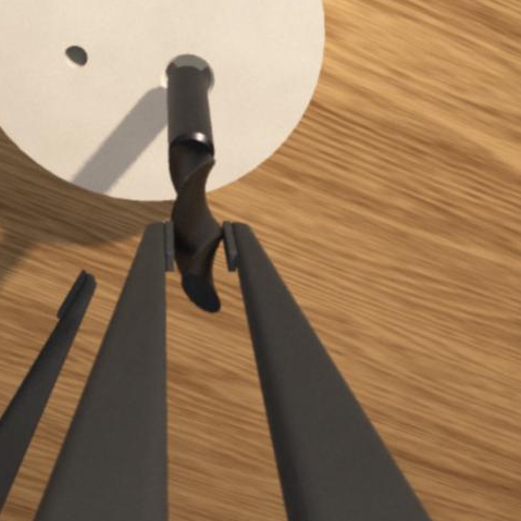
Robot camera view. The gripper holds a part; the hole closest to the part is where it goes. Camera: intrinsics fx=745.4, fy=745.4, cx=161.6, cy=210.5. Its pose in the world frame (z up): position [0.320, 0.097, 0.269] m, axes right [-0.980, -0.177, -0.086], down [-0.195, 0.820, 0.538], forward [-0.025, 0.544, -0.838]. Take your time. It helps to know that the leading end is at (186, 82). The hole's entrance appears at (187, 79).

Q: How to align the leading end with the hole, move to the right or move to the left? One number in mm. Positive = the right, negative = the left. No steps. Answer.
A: 0.2
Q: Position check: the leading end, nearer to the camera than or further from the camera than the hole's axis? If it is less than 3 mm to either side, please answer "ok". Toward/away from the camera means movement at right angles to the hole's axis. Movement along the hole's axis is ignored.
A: ok
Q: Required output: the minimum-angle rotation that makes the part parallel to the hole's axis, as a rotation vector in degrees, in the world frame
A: [1, 5, 0]
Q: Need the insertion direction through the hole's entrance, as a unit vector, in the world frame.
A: [0.00, 0.00, -1.00]
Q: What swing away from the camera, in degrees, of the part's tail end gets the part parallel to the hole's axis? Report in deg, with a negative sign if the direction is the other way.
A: -1
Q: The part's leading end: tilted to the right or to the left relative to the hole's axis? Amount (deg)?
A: left, 5°
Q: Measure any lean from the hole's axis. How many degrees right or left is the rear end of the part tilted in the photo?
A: 5° right.
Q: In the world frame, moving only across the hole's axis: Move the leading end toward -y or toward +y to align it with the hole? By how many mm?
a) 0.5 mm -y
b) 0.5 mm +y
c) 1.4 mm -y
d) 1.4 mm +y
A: d
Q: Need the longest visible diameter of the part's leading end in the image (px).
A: 32 px
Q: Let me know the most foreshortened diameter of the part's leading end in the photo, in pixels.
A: 29 px
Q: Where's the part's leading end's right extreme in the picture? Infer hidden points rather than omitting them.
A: (202, 84)
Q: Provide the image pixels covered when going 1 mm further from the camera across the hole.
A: 3.1
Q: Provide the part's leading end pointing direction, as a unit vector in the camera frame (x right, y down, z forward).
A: [0.00, -0.56, 0.83]
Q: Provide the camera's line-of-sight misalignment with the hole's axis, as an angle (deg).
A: 23°
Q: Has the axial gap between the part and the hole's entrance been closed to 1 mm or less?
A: no
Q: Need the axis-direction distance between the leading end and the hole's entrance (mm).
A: 5.4 mm
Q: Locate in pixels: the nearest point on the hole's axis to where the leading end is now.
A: (186, 86)
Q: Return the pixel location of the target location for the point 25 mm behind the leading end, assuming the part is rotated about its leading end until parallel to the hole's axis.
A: (181, 118)
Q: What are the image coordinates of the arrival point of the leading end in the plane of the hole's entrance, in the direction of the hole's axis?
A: (187, 75)
